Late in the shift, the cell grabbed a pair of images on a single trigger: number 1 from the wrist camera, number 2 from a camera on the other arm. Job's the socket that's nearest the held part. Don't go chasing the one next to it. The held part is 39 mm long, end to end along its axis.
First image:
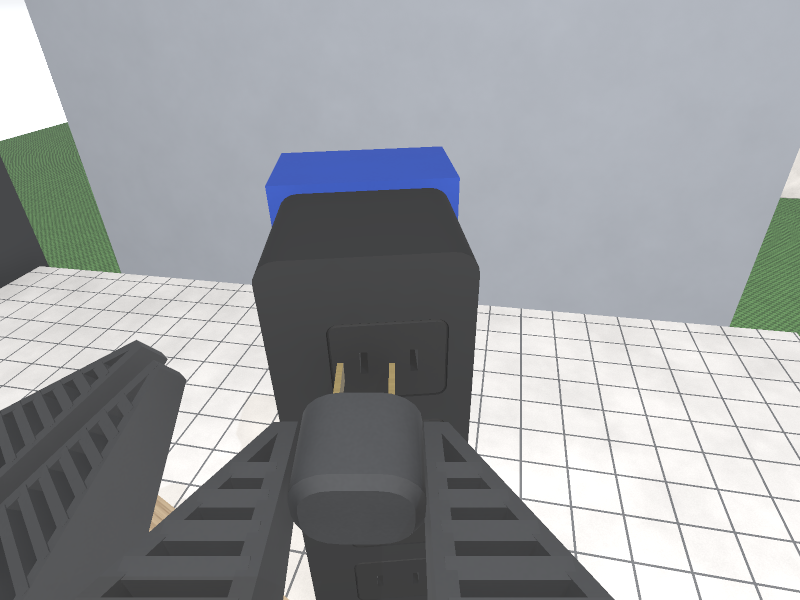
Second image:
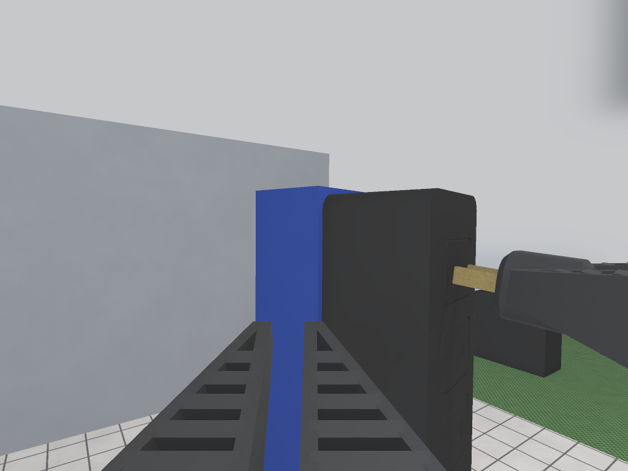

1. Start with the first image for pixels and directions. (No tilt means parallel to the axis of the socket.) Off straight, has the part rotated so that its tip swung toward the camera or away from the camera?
Toward the camera
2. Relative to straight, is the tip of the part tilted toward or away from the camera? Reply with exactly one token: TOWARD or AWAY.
TOWARD
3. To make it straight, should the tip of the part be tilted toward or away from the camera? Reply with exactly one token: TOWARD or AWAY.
AWAY
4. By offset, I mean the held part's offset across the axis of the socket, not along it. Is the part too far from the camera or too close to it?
Too far from the camera, by 0.7 mm.
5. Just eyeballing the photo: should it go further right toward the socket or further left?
It should go further right.
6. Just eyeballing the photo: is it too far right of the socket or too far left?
It's too far left.
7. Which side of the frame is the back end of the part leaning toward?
Left
